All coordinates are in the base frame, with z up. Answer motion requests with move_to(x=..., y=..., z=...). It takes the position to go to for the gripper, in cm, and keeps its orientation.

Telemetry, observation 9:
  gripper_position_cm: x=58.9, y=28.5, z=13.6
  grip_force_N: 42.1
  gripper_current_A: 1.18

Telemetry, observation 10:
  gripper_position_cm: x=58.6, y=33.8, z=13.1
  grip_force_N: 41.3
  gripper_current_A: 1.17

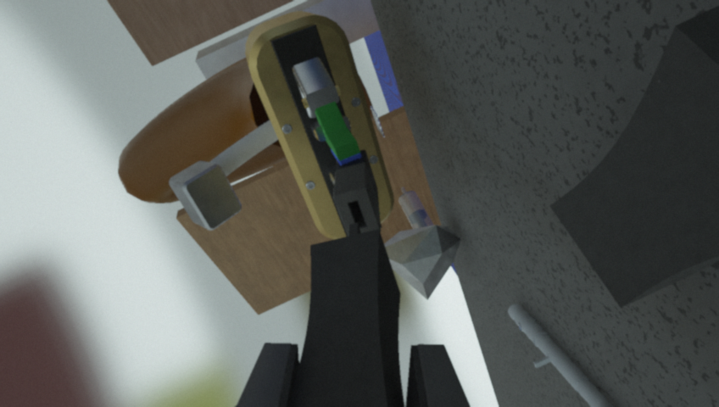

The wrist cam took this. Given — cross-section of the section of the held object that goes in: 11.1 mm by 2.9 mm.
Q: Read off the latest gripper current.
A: 1.17 A

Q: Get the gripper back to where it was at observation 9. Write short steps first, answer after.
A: Now at x=58.6, y=33.8, z=13.1
Move by x=0.3, y=-5.3, z=0.5
x: 58.6 + 0.3 = 58.9
y: 33.8 - 5.3 = 28.5
z: 13.1 + 0.5 = 13.6
Answer: move_to(x=58.9, y=28.5, z=13.6)

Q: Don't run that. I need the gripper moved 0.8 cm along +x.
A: move_to(x=59.4, y=33.8, z=13.1)
